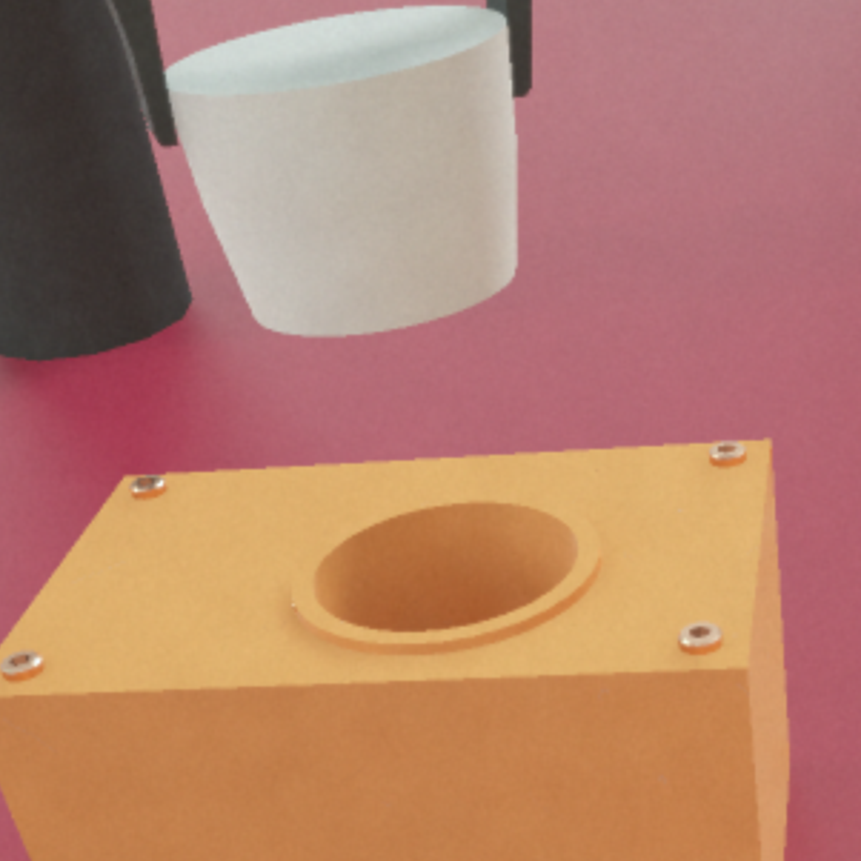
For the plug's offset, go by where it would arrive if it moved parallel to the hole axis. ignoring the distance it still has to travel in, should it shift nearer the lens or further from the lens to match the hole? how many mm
further from the lens, 6.2 mm

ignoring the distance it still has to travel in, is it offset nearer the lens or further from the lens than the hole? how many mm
nearer the lens, 6.2 mm

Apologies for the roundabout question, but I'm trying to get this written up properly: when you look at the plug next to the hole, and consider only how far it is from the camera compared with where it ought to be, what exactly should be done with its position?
Move it farther from the camera

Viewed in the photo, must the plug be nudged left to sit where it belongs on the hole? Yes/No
No

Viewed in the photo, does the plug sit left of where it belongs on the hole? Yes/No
Yes

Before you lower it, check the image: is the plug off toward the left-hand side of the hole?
Yes

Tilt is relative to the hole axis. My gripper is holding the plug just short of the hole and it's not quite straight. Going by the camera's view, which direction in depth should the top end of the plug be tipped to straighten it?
Toward the camera

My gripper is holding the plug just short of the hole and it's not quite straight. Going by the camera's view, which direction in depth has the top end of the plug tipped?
Away from the camera
